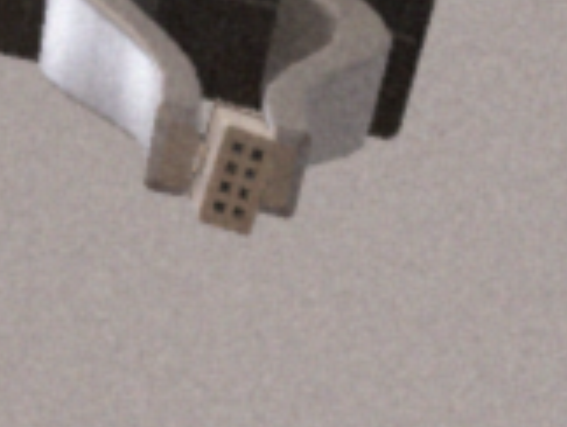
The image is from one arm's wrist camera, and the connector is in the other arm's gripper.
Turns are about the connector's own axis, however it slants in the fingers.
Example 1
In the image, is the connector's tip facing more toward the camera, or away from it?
Toward
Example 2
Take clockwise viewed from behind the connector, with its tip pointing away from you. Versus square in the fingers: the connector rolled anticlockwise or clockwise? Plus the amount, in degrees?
Anticlockwise, 7°
